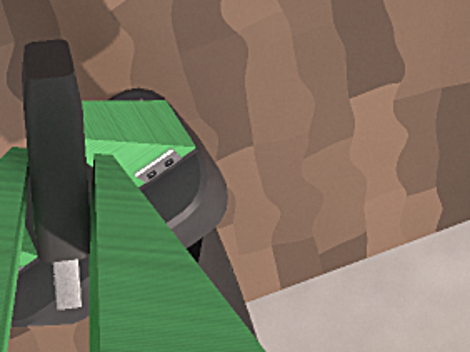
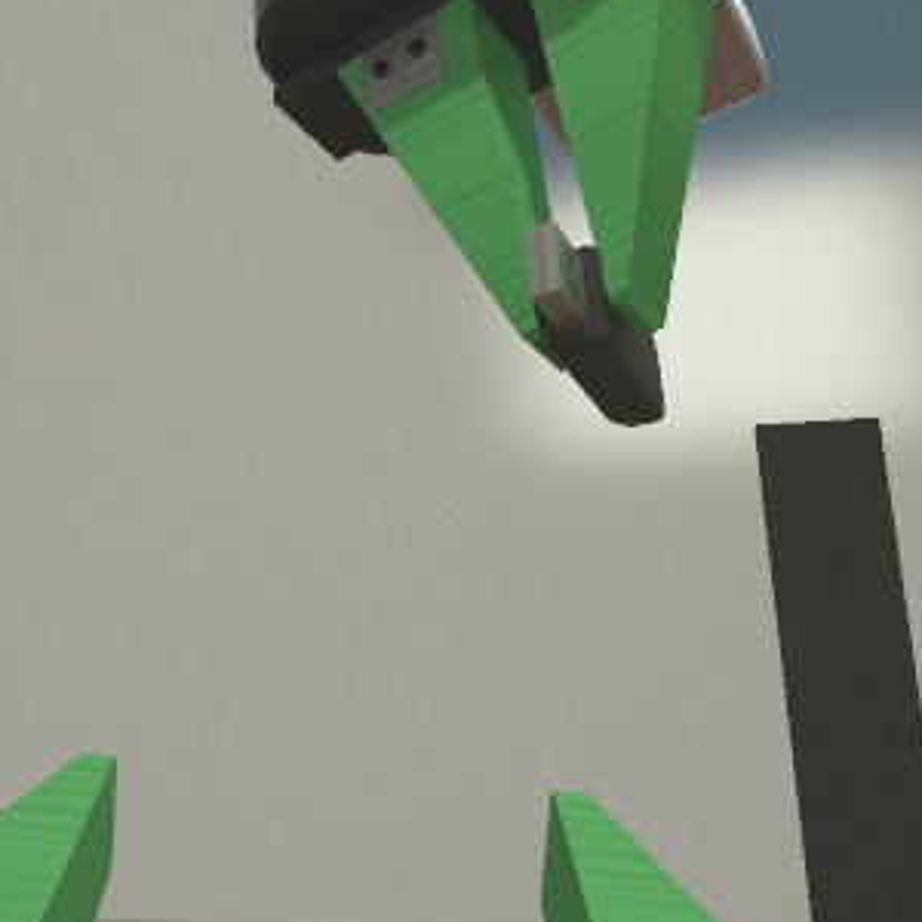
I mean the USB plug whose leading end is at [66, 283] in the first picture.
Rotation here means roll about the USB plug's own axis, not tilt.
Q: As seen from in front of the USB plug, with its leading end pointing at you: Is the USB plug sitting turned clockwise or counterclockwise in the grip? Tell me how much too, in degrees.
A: Clockwise, 7°
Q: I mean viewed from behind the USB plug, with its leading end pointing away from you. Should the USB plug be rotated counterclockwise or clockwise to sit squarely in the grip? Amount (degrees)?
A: Clockwise, 7°
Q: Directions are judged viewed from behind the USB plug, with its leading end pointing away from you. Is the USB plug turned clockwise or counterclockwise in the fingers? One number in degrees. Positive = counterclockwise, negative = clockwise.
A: +7
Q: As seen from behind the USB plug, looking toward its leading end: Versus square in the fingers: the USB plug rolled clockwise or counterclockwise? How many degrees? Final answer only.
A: Counterclockwise, 7°
